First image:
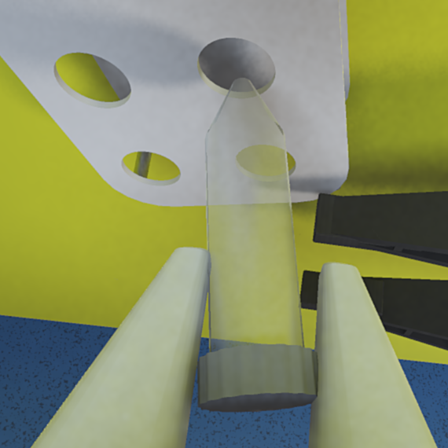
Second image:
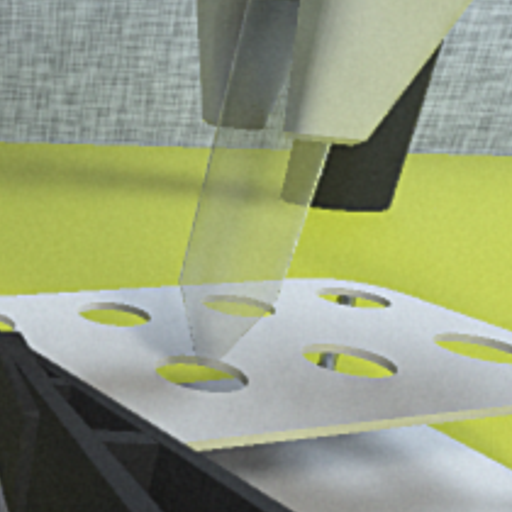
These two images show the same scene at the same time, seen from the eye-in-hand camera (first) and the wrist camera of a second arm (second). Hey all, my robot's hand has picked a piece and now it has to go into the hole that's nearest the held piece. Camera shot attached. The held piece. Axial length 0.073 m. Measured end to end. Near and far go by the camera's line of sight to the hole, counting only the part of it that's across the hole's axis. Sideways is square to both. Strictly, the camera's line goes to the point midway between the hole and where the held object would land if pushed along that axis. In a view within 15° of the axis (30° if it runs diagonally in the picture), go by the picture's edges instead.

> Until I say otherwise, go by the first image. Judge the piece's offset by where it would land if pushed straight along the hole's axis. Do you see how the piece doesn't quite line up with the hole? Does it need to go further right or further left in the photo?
It needs to go further left.
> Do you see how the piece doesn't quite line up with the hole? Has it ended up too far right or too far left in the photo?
It's ended up too far right.
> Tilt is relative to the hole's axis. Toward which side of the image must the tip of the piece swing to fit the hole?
Right
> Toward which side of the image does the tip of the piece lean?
Left
